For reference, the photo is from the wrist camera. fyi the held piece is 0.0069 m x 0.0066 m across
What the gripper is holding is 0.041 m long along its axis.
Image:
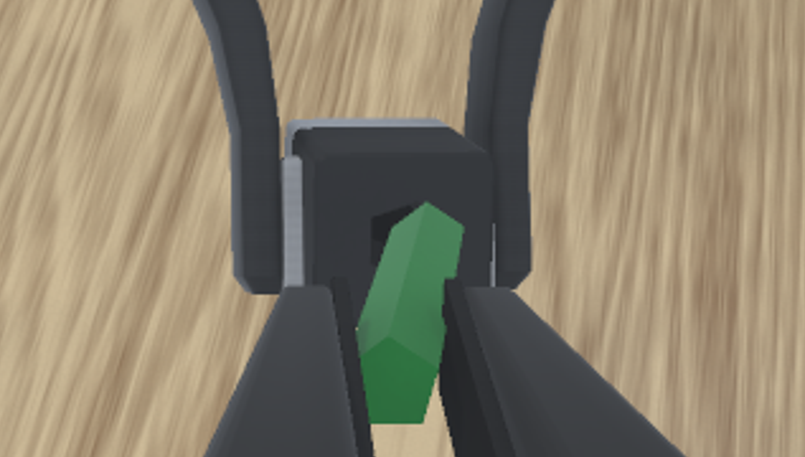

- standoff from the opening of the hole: 11 mm
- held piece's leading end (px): [428, 238]
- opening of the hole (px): [404, 241]

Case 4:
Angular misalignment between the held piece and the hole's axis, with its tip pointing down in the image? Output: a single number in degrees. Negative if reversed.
-2

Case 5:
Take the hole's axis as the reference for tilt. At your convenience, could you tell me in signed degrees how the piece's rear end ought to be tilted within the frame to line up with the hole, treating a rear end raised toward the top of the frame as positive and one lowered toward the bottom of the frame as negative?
+2°

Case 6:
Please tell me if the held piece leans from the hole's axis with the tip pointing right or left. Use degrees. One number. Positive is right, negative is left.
+16

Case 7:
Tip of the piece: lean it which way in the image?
Left
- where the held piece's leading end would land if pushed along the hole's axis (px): [404, 213]

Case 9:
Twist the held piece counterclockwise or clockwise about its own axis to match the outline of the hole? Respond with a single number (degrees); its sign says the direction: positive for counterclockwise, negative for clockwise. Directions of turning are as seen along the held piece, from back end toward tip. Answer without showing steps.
-23

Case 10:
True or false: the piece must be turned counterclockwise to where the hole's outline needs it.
False

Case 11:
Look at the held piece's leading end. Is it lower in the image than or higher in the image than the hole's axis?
higher

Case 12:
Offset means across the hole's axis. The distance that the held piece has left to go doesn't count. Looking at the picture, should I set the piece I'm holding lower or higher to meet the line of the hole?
lower
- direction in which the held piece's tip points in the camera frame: [0.17, -0.20, 0.97]
